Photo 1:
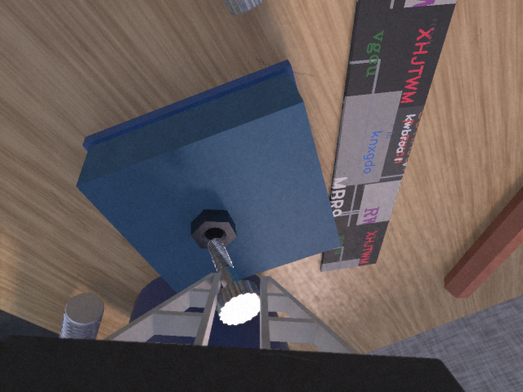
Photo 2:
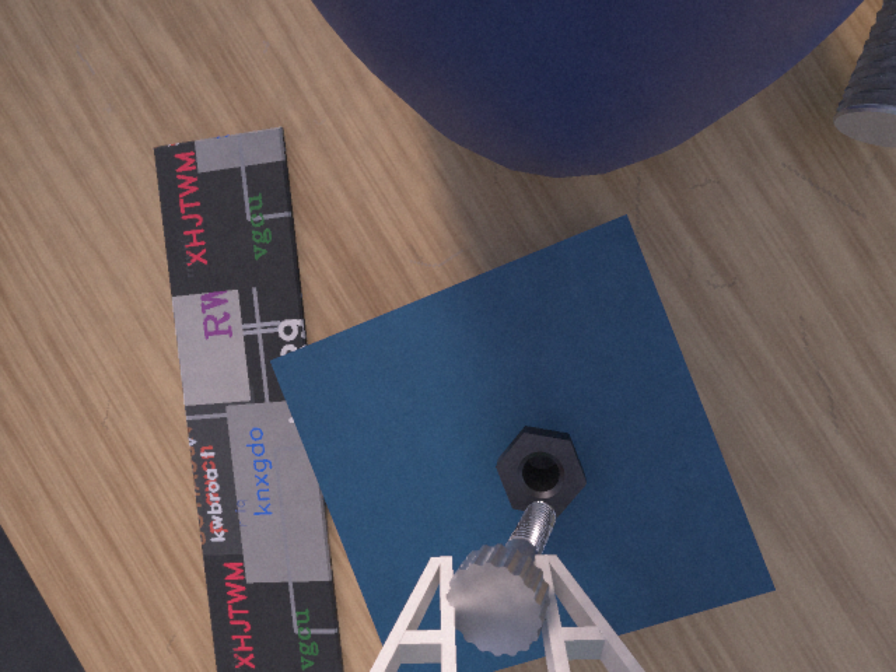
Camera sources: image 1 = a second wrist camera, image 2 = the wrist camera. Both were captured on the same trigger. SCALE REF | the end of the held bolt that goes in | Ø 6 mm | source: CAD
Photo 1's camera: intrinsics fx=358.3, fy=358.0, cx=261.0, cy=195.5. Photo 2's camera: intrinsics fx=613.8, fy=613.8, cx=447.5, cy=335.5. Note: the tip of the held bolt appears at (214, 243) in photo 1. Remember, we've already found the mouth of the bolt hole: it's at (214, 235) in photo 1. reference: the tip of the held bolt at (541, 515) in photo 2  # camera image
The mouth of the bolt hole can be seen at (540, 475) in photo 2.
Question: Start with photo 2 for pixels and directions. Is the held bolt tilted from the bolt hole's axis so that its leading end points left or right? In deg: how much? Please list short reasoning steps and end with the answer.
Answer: Leading end at (541, 515)
30 mm back along its center line: (495, 605)
If it were straight, that would be at (538, 589)
The difference has a component of 42.9 px left
At about 7.08 px/mm, that's 42.9 / 7.08 = 6.1 mm
Its back end leans asin(6.1 / 30) = 12° that way, so its leading end points right
Answer: right, 12°

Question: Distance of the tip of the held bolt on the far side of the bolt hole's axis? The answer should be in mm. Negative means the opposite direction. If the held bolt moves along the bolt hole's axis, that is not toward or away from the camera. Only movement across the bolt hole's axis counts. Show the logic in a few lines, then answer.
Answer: Photo 2: leading end at (541, 515), bolt hole at (540, 475)
Photo 1: leading end at (214, 243), bolt hole at (214, 235)
Let g be the gap along the axis, d the offset away from photo 2's camera, and s the offset to the right in photo 2
s ≈ 0.4 mm
In photo 2 it looks 7.4 mm out along the axis: 0.28 g + 0.96 d - 0.01 s = 7.4
In photo 1 it looks 2.9 mm out along the axis: 0.74 g - 0.67 d - 0.05 s = 2.9
Solving: g = 8.6 mm, d = 5.2 mm
Answer: 5.2

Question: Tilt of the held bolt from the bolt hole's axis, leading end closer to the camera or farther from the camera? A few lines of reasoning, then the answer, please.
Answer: Leading end at (541, 515)
30 mm back along its center line: (495, 605)
If it were straight, that would be at (538, 589)
The difference has a component of 23.3 px farther from the camera
At about 6.79 px/mm, that's 23.3 / 6.79 = 3.4 mm
Its back end leans asin(3.4 / 30) = 7° that way, so its leading end points closer to the camera
Answer: closer
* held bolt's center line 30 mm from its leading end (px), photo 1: (240, 306)
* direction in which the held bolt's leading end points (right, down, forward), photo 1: [-0.37, -0.55, 0.75]
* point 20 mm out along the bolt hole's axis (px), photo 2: (539, 508)
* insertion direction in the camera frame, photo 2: [0.16, -0.06, 0.98]
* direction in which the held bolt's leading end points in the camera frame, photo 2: [0.36, -0.17, 0.92]
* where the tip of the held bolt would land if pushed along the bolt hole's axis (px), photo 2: (541, 500)
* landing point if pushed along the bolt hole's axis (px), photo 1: (213, 227)

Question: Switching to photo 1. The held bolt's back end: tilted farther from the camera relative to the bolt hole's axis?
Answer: no

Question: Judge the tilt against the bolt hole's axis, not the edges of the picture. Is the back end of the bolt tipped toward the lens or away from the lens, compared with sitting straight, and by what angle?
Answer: Toward the lens, 6°
